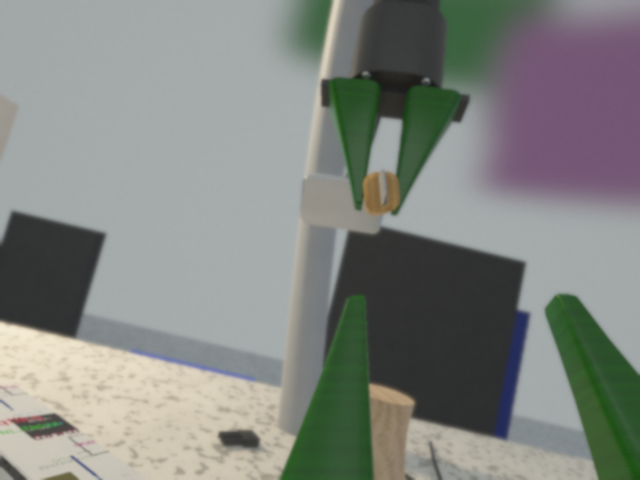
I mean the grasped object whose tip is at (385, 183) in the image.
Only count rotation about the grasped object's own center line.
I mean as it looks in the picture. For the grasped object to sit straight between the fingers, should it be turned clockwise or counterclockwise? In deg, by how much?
Clockwise, 13°
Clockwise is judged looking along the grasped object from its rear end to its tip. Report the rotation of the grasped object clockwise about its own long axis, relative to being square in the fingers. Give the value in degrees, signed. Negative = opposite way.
13
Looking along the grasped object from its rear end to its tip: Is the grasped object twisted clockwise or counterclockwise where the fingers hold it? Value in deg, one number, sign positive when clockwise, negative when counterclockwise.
13
